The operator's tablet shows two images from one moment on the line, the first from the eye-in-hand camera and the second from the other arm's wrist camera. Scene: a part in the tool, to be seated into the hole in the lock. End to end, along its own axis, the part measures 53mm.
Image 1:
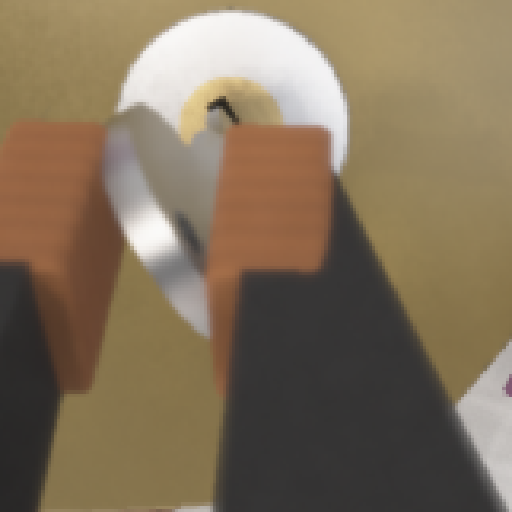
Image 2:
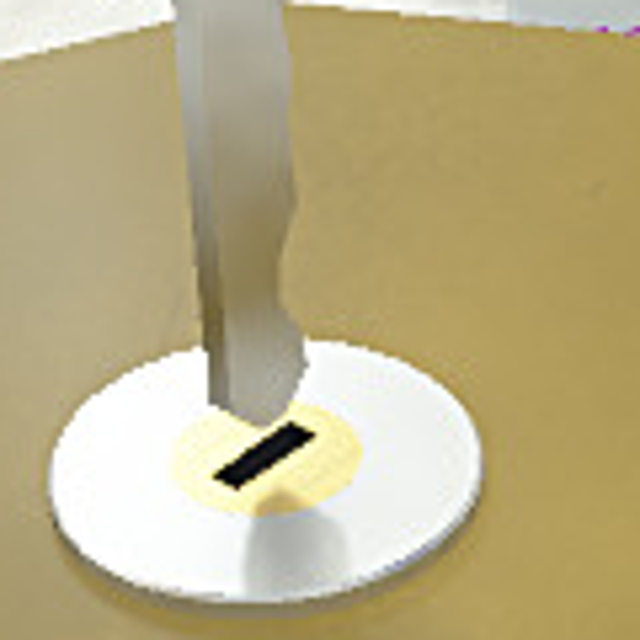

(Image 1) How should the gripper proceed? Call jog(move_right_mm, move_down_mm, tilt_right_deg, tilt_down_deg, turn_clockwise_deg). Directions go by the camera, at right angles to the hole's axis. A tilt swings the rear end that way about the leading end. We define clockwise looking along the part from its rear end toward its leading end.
jog(-0.2, 0.0, 0, 0, 0)

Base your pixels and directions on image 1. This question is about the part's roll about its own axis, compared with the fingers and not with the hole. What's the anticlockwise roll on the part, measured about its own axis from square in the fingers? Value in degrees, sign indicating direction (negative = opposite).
30
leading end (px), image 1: (230, 133)
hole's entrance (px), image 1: (231, 129)
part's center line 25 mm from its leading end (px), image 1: (207, 176)
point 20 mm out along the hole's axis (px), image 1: (214, 160)
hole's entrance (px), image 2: (264, 455)
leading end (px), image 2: (262, 419)
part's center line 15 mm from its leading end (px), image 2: (249, 231)
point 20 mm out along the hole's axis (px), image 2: (246, 207)
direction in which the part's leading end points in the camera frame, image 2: [0.06, 0.80, 0.60]
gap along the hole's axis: 3.3 mm
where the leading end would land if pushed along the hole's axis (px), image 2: (265, 456)
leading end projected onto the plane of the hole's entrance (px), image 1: (232, 129)

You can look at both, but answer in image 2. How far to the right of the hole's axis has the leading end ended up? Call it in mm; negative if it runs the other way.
0.0

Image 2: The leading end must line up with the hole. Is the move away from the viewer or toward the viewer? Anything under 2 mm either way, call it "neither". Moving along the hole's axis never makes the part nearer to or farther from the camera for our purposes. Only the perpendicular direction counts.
neither
